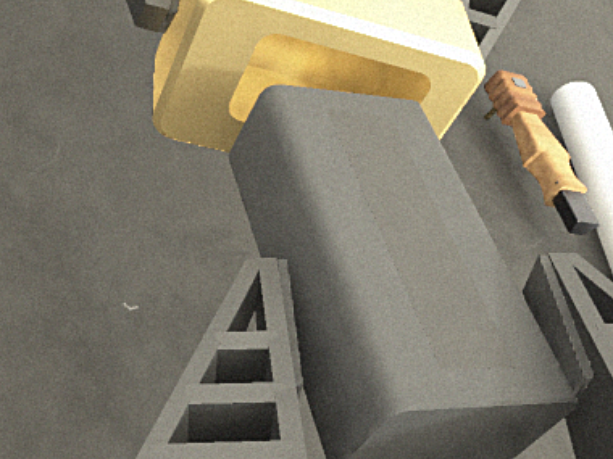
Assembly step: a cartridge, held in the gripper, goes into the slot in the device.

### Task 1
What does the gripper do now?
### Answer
Tilt the cartridge's back end 11 degrees left and 7 degrees toward the camera, pivoting on its leading end. Move the cartridge 2 mm right and 2 mm toward the camera. Then slide it straight in.
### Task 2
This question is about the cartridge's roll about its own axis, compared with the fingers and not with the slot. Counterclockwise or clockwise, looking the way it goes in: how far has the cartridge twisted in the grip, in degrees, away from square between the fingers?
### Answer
clockwise, 19 degrees
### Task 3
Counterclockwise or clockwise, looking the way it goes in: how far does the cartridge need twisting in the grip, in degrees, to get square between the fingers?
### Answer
counterclockwise, 19 degrees
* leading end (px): (324, 131)
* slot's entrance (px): (328, 97)
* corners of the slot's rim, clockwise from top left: (263, 29), (438, 77), (385, 156), (223, 116)
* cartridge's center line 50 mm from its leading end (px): (438, 397)
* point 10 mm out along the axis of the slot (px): (335, 137)
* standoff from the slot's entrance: 7 mm
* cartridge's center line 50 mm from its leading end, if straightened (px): (364, 393)
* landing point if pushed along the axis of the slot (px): (320, 105)
